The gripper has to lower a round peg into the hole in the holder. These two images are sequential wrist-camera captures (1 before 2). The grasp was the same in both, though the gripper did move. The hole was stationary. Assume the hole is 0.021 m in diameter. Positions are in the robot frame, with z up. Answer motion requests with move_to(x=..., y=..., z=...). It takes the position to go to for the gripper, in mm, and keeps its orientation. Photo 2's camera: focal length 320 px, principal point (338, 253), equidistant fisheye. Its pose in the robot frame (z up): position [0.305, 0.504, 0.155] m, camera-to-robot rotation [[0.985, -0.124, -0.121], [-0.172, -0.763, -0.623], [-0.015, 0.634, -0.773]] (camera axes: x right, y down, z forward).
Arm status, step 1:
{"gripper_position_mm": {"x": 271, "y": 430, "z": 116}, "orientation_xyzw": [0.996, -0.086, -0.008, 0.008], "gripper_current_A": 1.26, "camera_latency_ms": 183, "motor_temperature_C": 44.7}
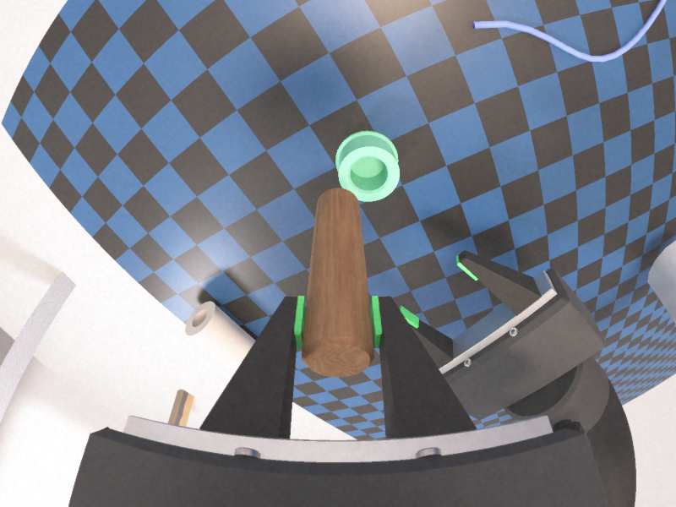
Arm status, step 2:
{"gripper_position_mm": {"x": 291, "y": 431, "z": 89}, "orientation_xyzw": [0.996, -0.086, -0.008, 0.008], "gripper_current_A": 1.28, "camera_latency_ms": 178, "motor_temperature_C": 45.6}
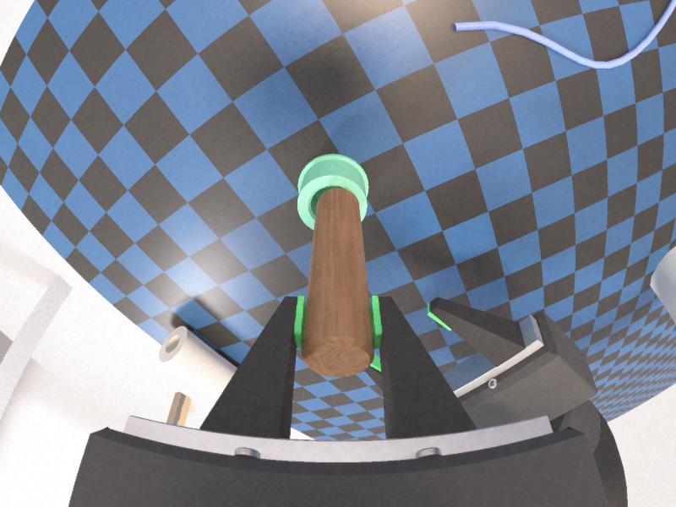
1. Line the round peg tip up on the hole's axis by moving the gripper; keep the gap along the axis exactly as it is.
move_to(x=288, y=429, z=89)
